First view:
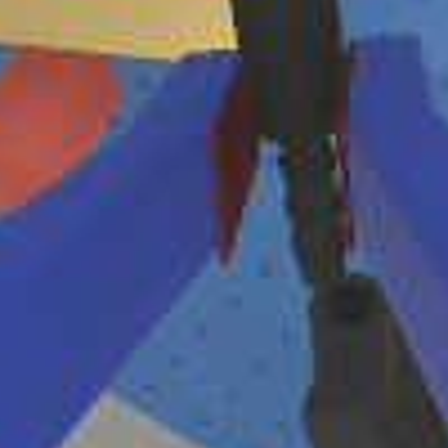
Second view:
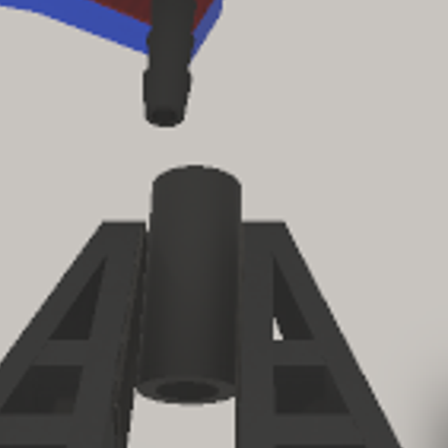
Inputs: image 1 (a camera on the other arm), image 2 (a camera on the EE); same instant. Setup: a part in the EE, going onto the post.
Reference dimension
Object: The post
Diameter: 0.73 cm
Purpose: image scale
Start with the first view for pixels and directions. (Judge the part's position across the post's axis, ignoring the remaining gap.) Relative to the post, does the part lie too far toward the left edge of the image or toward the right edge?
It lies too far toward the right edge.
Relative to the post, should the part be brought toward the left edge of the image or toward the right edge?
It should be brought toward the left edge.
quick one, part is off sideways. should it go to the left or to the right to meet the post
to the left
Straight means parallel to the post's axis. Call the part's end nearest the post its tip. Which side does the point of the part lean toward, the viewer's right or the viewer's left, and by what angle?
The viewer's right, 4°
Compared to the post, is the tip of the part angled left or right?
Right.
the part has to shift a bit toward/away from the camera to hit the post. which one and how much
toward, 4.7 mm
